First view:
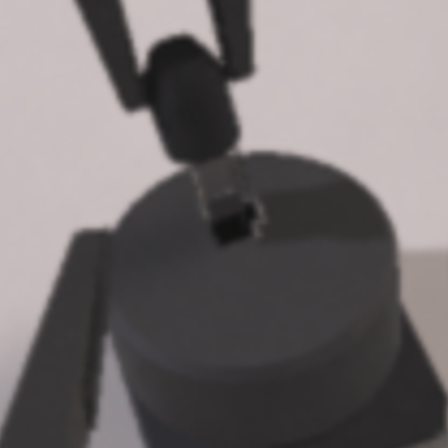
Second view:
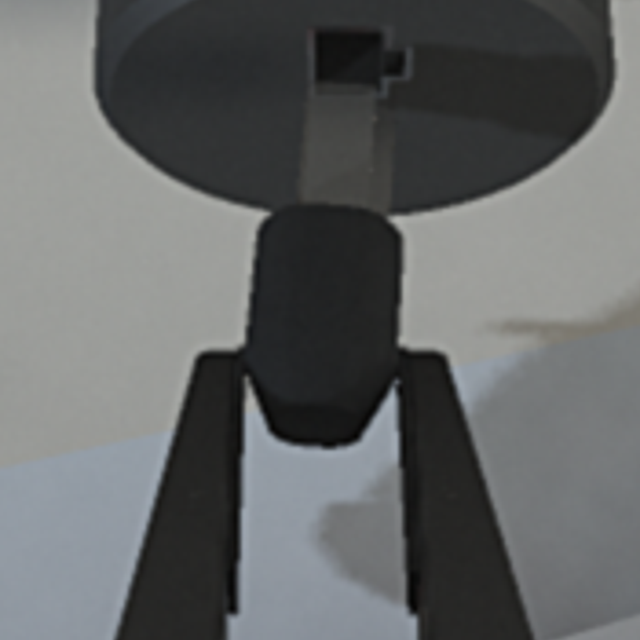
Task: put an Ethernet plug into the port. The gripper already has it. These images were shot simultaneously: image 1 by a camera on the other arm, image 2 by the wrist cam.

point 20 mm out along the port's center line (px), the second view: [351, 239]
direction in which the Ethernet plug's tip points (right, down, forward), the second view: [0.08, -0.87, 0.48]
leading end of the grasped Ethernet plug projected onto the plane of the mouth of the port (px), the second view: [340, 63]
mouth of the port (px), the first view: [228, 218]
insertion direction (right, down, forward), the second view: [0.00, -0.91, 0.40]
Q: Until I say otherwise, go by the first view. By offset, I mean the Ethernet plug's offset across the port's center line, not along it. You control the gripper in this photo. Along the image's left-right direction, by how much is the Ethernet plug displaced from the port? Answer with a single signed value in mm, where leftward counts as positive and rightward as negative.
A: +0.8 mm
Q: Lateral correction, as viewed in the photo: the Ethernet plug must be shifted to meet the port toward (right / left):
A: Right
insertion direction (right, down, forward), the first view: [0.10, 0.68, 0.73]
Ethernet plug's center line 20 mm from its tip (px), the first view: [194, 115]
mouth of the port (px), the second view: [349, 62]
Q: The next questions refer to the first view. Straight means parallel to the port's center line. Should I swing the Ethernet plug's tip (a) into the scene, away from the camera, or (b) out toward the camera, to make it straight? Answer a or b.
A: a
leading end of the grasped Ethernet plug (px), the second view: [341, 116]
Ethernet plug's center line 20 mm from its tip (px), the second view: [326, 289]
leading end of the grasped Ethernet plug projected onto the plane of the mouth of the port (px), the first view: [224, 220]
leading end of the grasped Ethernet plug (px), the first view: [220, 197]
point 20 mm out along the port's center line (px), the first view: [215, 142]
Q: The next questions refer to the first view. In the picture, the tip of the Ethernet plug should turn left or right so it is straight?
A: left
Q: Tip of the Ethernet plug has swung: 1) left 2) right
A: 2
